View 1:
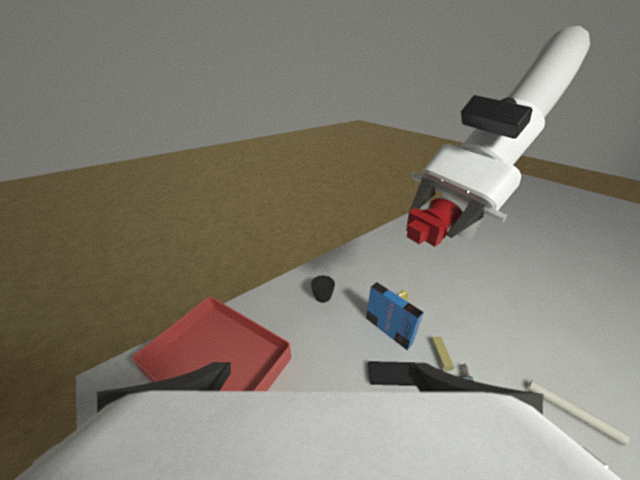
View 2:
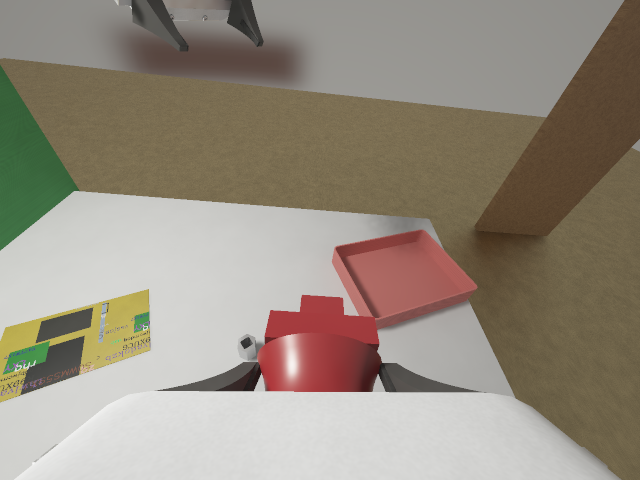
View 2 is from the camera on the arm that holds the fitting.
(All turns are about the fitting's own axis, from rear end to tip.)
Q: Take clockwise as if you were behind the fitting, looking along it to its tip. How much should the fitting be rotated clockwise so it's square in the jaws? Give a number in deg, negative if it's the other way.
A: -4

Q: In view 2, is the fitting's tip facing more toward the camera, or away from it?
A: away
